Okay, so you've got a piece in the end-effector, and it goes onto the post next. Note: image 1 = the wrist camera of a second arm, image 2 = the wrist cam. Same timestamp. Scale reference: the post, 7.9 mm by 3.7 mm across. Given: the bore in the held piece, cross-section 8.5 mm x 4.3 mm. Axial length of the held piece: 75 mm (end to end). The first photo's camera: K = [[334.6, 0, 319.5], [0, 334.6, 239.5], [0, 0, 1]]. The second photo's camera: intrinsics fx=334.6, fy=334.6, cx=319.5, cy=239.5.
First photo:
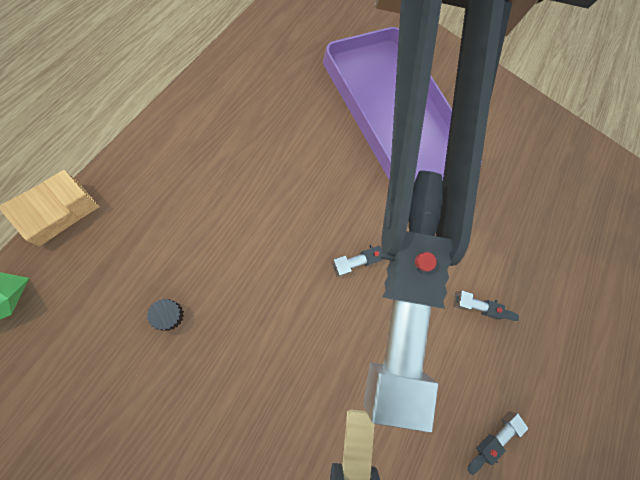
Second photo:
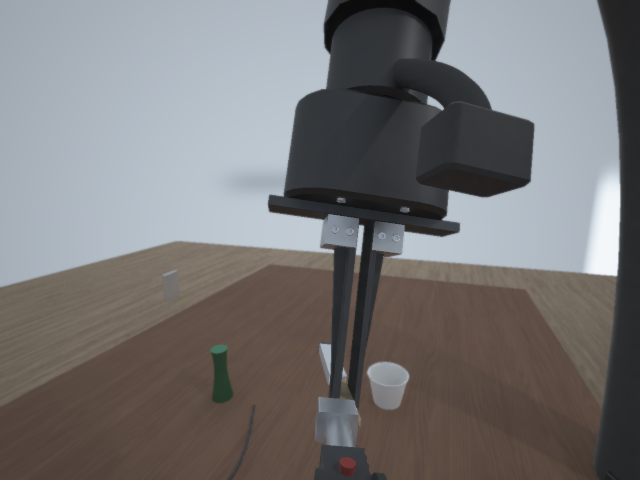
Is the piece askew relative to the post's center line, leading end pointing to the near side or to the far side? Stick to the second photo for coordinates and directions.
far side
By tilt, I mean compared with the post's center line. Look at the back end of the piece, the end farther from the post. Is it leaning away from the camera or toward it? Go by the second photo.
Toward it
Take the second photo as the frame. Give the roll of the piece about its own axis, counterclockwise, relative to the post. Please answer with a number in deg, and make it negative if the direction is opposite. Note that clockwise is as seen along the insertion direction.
2
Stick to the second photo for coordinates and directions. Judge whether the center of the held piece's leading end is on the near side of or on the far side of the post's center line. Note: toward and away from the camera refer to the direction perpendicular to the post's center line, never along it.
near side
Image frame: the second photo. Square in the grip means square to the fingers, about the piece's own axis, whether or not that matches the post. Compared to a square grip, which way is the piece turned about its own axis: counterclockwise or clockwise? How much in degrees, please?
0 degrees
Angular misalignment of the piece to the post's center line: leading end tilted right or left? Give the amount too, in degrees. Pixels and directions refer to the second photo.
4 degrees right
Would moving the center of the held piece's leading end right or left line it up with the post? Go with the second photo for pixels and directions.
right
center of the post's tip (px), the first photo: (361, 411)
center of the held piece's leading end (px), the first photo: (395, 418)
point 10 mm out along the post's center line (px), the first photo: (363, 377)
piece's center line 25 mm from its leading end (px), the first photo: (407, 331)
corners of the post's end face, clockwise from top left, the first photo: (350, 409), (370, 411), (371, 413), (351, 411)
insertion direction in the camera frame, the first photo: [-0.10, 0.99, -0.11]
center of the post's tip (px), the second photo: (352, 423)
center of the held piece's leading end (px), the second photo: (335, 412)
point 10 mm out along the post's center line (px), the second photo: (357, 436)
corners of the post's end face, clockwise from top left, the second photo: (346, 420), (359, 421), (358, 425), (346, 424)
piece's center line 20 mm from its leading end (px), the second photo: (338, 438)
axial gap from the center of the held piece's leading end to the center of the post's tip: 1 mm
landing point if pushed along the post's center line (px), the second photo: (334, 411)
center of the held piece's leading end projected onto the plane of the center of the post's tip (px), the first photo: (395, 421)
